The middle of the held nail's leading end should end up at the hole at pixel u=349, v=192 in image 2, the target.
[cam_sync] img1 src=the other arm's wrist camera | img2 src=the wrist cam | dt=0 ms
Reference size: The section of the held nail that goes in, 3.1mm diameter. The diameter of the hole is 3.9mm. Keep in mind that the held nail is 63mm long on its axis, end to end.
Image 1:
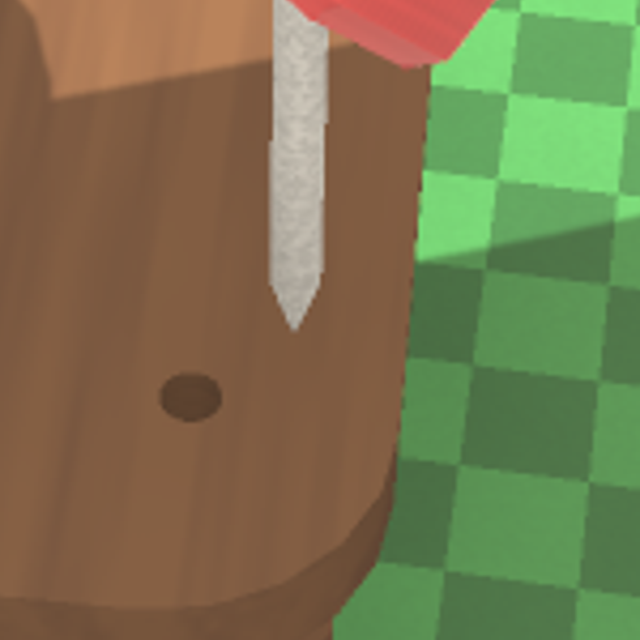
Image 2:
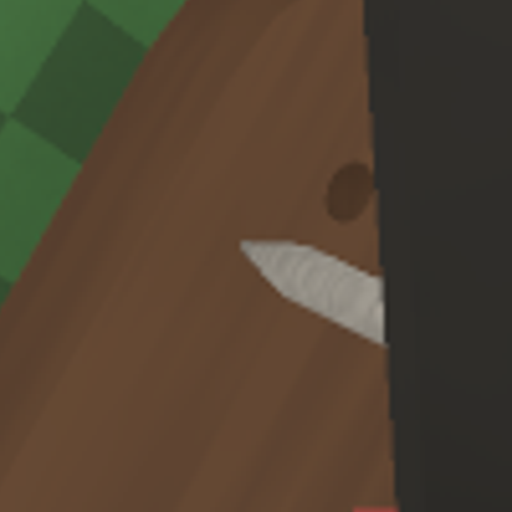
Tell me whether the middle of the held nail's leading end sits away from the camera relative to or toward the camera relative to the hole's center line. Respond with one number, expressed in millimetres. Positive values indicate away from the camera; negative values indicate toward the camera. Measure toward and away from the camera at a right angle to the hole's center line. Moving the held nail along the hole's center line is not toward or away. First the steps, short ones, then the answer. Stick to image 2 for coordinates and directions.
Image 2: tip at (243, 245), hole at (349, 192)
Image 1: tip at (294, 327), hole at (190, 397)
Let g be the gap along the axis, d the offset away from image 2's camera, and s the offset downward in image 2
s ≈ 5.4 mm
In image 2 it looks -4.4 mm out along the axis: 0.73 g + 0.69 d - 0.02 s = -4.4
In image 1 it looks 6.5 mm across the axis (right is positive): -1.0 d + 0.01 s = 6.5
Solving: g = 0.2 mm, d = -6.4 mm
Final answer: -6.4
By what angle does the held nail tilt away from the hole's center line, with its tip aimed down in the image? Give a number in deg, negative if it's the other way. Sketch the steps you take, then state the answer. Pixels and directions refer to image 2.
Tip at (243, 245)
10 mm back along its center line: (360, 301)
If it were straight, that would be at (359, 299)
The difference has a component of 2.0 px down in the image
At about 18.11 px/mm, that's 2.0 / 18.11 = 0.1 mm
Its back end leans asin(0.1 / 10) = 1° that way, so its tip points up in the image
Final answer: -1
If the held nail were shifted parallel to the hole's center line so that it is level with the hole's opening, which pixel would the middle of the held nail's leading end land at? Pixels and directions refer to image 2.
(241, 244)
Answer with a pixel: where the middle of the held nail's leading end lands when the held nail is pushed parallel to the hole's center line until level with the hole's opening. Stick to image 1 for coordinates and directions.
(294, 329)
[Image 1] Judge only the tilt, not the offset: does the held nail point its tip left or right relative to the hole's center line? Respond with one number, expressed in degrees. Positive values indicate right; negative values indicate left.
1
